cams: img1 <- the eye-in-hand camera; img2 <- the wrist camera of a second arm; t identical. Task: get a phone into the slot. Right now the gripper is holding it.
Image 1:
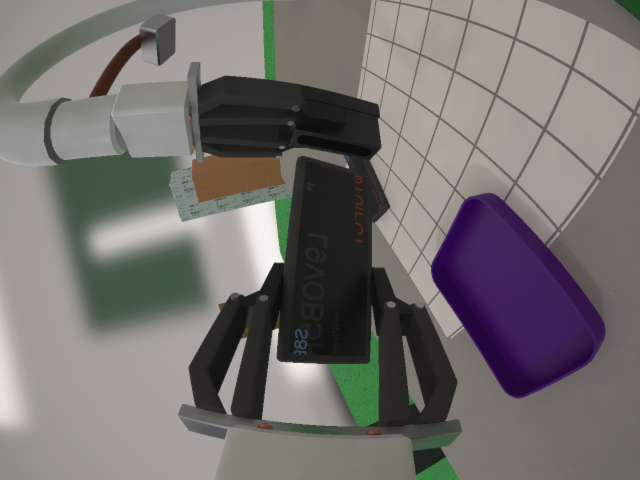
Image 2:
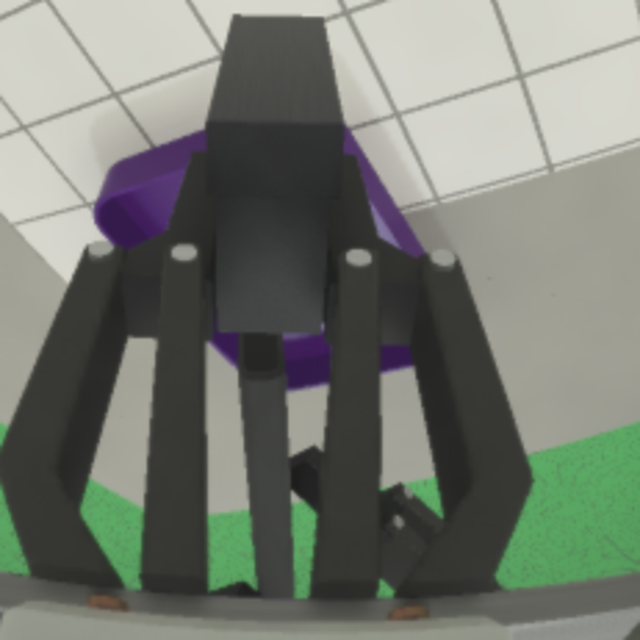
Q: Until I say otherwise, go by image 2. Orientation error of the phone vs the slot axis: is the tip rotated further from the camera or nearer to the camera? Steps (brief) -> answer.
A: Tip at [258, 306]
50 mm back along its center line: [268, 455]
If it were straight, that would be at [255, 445]
The difference has a component of 10.4 px nearer to the camera
At about 2.52 px/mm, that's 10.4 / 2.52 = 4.1 mm
Its tail end leans asin(4.1 / 50) = 5° that way, so its tip points further from the camera
=> further

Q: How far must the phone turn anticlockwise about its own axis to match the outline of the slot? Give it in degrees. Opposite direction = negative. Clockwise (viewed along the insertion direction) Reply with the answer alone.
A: 3

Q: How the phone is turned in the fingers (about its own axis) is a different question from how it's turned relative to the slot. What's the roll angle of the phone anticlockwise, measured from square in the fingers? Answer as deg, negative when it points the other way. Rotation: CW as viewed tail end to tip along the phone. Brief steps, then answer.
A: Across its tip, its midline runs from [243, 307] to [274, 305]
Square in the fingers, that would run from [244, 304] to [273, 308]
So it's rolled about 22° clockwise
=> -22

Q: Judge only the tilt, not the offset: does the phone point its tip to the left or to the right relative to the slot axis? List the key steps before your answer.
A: Tip at [258, 306]
50 mm back along its center line: [268, 455]
If it were straight, that would be at [255, 445]
The difference has a component of 13.3 px to the right
At about 3.59 px/mm, that's 13.3 / 3.59 = 3.7 mm
Its tail end leans asin(3.7 / 50) = 4° that way, so its tip points to the left
=> left
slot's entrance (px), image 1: [335, 146]
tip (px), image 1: [334, 167]
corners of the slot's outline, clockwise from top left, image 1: [299, 133], [374, 149], [367, 157], [295, 143]
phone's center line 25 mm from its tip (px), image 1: [333, 197]
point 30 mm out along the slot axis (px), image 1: [336, 180]
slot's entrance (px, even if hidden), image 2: [271, 245]
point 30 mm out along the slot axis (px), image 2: [268, 344]
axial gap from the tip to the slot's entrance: 17.8 mm
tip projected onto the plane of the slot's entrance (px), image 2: [260, 245]
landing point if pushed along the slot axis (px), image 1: [334, 147]
